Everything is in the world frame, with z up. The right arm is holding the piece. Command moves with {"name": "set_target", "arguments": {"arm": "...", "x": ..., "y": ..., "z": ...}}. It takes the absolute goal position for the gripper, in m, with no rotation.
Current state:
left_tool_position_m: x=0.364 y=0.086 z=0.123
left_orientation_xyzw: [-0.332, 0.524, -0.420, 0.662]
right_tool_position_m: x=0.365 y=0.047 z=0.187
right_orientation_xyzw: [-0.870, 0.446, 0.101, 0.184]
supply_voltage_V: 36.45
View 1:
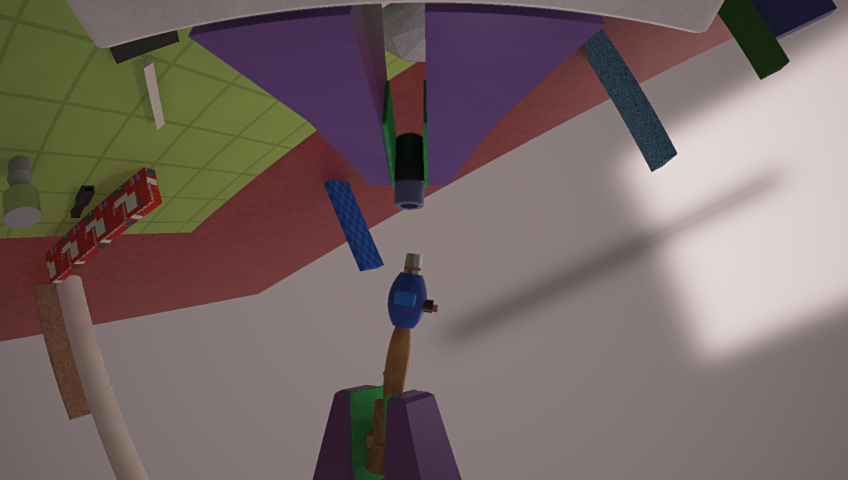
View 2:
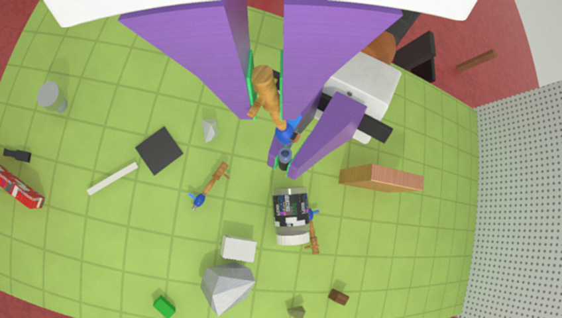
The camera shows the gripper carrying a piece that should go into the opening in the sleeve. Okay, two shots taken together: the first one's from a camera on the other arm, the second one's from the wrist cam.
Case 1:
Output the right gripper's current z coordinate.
0.187 m
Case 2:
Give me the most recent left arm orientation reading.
[-0.332, 0.524, -0.420, 0.662]
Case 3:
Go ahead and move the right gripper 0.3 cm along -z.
{"name": "set_target", "arguments": {"arm": "right", "x": 0.365, "y": 0.047, "z": 0.184}}
